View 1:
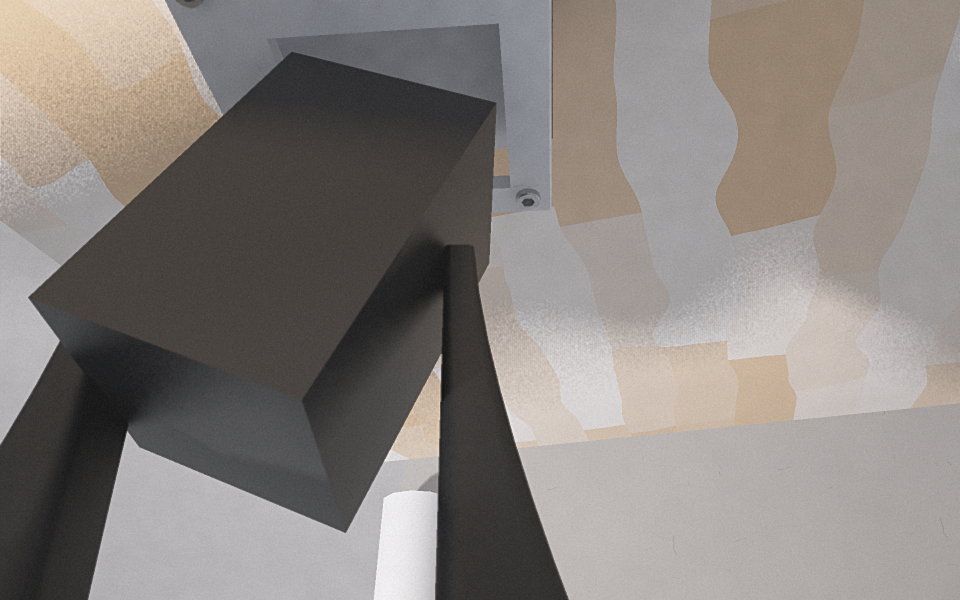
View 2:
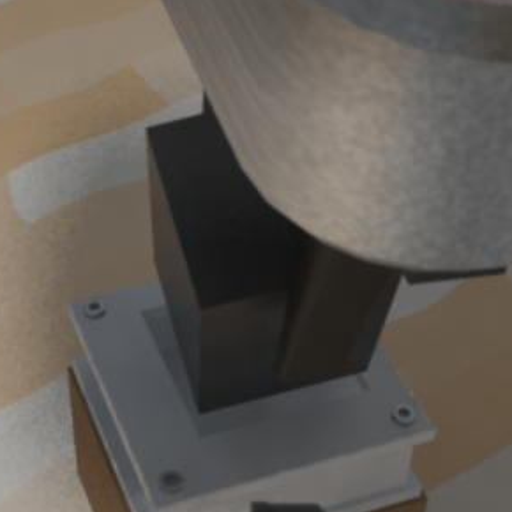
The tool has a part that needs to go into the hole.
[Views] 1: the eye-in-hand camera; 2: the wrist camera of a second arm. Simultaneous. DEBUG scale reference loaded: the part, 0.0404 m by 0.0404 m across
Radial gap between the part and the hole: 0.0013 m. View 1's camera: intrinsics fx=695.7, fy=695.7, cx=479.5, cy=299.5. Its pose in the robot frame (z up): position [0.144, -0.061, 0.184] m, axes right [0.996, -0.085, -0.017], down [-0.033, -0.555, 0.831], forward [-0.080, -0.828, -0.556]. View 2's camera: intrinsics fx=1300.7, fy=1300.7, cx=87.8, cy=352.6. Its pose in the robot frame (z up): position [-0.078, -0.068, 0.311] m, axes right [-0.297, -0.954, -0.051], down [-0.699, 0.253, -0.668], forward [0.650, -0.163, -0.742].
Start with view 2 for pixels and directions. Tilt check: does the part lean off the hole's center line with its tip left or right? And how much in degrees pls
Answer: left, 1°
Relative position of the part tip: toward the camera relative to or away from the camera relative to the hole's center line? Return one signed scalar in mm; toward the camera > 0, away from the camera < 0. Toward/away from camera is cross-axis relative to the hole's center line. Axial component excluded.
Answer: -0.4
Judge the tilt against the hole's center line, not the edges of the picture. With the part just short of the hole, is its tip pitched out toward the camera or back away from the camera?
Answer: Back away from the camera
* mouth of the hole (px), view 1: (402, 121)
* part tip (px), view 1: (398, 165)
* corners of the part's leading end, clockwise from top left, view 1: (291, 51), (496, 102), (489, 263), (324, 213)
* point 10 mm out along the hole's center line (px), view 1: (398, 156)
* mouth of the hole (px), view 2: (251, 349)
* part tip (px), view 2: (257, 315)
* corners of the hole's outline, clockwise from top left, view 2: (140, 311), (297, 270), (371, 389), (200, 437)
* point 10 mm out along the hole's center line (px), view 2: (253, 321)
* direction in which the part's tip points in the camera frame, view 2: [0.07, 0.35, 0.93]
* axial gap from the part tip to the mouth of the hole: 11.7 mm
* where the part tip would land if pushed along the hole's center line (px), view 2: (255, 348)
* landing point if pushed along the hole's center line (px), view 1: (402, 125)
